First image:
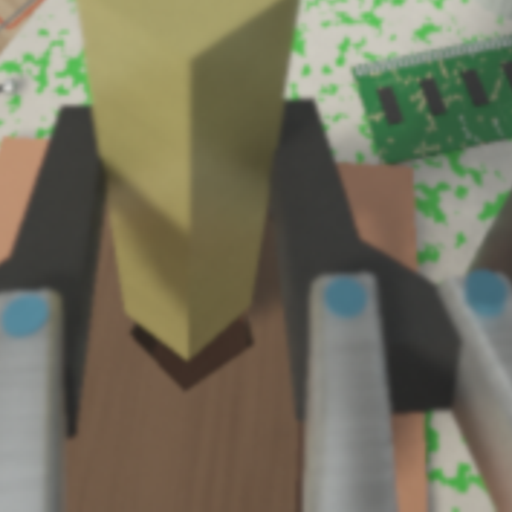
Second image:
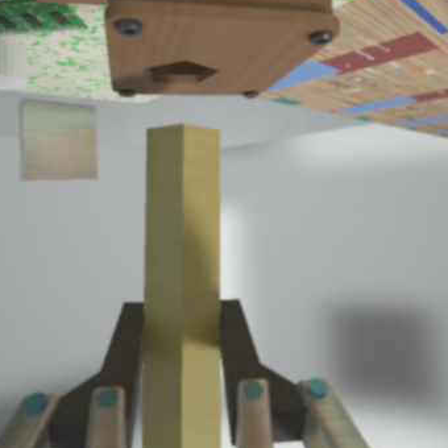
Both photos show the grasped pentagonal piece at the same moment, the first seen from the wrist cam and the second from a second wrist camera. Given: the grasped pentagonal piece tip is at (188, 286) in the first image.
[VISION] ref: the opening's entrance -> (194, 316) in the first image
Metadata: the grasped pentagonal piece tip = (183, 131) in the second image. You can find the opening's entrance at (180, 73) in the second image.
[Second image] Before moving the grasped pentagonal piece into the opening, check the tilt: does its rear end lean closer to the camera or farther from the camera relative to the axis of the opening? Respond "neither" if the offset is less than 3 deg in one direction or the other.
neither
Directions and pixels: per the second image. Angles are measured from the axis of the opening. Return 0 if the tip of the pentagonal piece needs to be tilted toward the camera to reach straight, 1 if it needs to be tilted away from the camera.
0
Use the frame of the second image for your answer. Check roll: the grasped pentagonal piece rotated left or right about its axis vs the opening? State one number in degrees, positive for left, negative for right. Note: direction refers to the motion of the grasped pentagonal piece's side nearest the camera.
+8.2
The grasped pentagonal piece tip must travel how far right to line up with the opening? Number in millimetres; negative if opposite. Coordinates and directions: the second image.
-0.3
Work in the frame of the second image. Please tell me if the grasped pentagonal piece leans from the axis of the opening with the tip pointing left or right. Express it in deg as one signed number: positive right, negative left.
+3.1
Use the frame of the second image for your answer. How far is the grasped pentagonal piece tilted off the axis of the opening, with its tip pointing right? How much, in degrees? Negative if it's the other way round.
+3.1
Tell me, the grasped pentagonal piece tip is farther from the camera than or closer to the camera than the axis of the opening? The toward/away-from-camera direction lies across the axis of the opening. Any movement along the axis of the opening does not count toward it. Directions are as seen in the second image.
closer
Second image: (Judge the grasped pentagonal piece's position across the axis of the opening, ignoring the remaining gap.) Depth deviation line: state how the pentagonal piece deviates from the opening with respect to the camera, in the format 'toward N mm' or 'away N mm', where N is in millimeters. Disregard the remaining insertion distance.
toward 0.9 mm
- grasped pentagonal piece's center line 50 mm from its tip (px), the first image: (189, 176)
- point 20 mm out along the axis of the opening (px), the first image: (189, 280)
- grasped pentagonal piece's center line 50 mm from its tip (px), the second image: (182, 290)
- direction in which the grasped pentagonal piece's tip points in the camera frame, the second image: [-0.01, -0.99, 0.10]
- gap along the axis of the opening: 19.1 mm
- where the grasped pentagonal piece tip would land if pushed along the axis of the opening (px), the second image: (180, 73)
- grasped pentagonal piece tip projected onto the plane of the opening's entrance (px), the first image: (193, 321)
